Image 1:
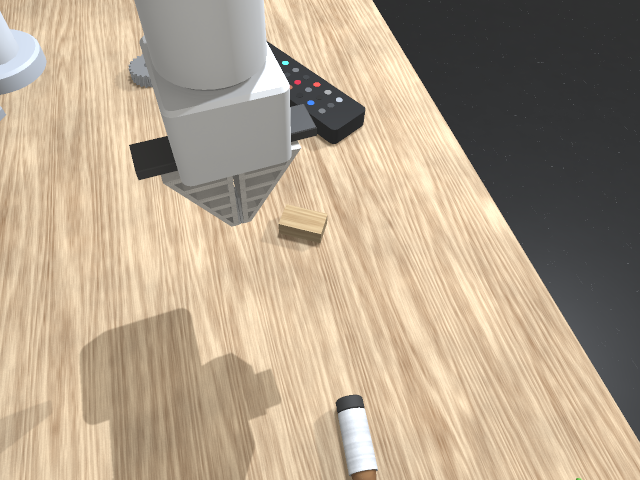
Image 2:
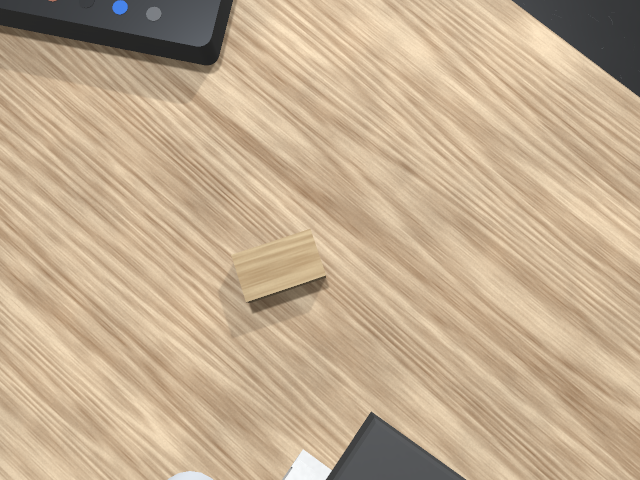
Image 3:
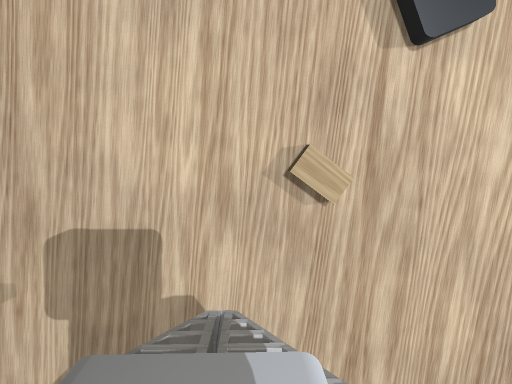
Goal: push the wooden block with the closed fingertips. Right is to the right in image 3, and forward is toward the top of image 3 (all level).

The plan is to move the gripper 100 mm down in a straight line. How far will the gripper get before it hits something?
All the way
